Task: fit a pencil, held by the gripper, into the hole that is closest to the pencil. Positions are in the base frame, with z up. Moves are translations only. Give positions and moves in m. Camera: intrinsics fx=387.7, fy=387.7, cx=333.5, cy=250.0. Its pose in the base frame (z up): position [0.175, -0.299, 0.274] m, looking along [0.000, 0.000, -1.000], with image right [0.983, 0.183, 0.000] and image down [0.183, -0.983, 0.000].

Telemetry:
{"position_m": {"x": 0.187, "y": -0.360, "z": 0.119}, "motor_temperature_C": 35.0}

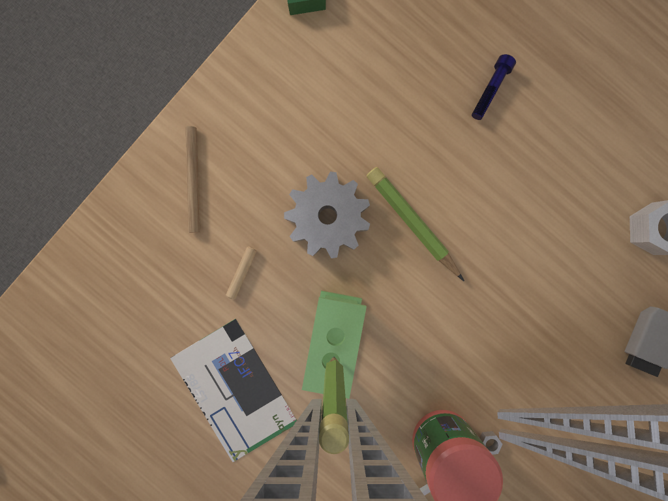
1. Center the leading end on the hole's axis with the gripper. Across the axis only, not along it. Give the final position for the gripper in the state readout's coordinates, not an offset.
{"x": 0.186, "y": -0.364, "z": 0.119}
